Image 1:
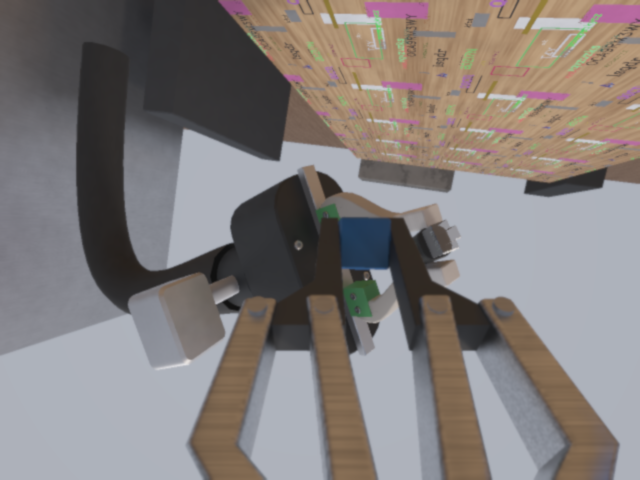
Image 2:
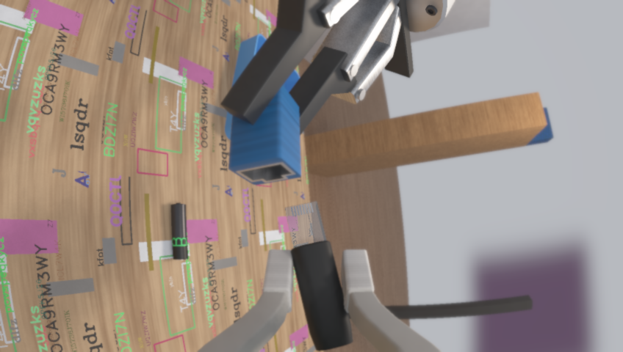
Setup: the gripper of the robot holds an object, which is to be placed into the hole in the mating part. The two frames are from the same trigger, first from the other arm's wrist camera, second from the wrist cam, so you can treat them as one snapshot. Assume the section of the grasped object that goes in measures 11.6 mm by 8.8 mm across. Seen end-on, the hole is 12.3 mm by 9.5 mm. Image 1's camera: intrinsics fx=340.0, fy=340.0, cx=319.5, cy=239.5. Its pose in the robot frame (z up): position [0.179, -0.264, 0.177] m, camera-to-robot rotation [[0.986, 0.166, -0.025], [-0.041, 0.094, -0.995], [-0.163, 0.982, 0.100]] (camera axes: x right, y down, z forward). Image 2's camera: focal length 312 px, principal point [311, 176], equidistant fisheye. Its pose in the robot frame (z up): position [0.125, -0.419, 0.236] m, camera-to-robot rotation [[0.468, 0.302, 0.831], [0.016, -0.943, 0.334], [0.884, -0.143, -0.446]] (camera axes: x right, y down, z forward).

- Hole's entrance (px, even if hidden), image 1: [358, 241]
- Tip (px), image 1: [444, 236]
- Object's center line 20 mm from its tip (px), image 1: [431, 243]
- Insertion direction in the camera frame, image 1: [-0.03, 0.02, -1.00]
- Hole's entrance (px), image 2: [265, 172]
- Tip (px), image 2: [300, 206]
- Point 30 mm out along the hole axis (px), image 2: [266, 284]
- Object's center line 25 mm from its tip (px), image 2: [316, 273]
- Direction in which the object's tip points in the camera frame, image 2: [-0.23, -0.91, 0.36]
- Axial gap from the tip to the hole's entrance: 1.2 mm
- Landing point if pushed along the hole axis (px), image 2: [300, 203]
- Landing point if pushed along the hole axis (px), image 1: [446, 236]

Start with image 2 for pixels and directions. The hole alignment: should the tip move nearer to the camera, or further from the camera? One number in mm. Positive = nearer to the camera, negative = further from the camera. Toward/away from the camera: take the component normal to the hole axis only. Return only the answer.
30.2

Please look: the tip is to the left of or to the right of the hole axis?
Right

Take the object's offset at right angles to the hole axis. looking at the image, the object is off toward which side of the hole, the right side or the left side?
the right side

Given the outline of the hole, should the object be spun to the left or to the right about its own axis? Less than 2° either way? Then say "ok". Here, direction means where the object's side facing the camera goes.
Left

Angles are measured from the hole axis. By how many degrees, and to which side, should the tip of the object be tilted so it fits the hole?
10° to the right
